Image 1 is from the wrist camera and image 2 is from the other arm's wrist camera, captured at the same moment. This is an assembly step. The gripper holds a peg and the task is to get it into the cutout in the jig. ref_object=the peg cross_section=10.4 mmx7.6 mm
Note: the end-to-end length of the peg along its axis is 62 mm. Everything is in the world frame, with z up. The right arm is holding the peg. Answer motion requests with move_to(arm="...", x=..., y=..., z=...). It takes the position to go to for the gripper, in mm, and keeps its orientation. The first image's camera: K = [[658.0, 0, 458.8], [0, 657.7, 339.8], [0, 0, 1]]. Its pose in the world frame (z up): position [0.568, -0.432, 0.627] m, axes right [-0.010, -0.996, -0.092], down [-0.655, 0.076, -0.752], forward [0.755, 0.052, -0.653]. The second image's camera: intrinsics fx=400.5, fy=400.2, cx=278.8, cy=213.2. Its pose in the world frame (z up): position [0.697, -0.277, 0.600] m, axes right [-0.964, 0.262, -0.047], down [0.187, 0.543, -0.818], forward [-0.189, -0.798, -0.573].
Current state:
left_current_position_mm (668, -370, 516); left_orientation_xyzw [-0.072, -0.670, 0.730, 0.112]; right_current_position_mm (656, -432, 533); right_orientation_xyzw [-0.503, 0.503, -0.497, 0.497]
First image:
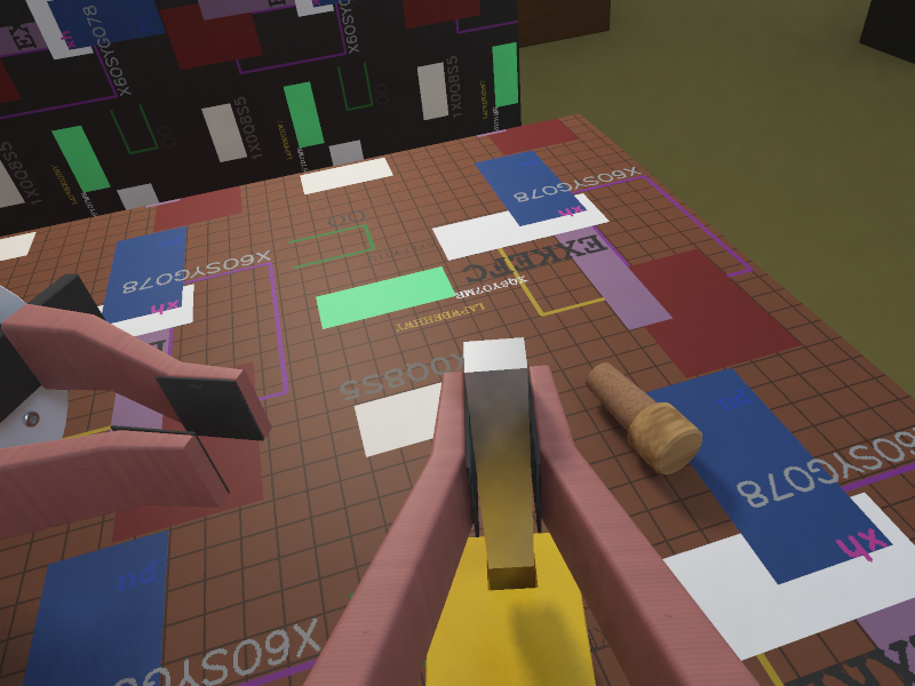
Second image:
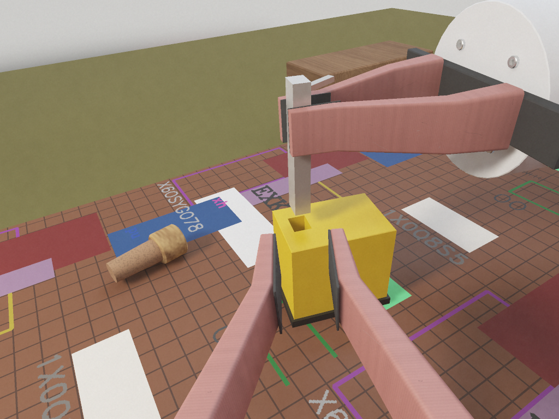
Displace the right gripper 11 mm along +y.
move_to(arm="right", x=656, y=-421, z=533)

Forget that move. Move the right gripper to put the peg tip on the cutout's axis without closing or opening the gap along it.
move_to(arm="right", x=656, y=-432, z=533)
